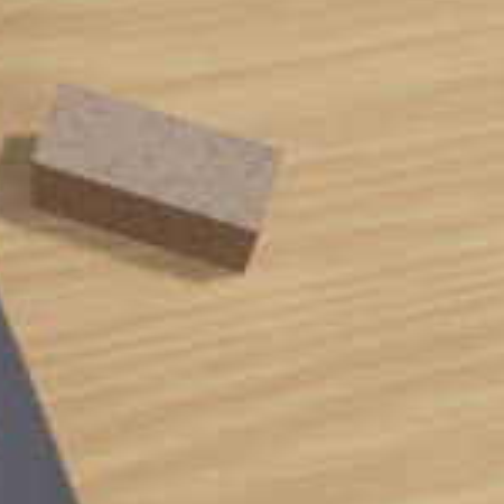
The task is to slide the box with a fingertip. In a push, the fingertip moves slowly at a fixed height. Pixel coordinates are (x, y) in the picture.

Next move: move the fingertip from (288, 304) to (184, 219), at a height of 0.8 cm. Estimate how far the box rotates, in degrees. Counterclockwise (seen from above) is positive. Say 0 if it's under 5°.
0
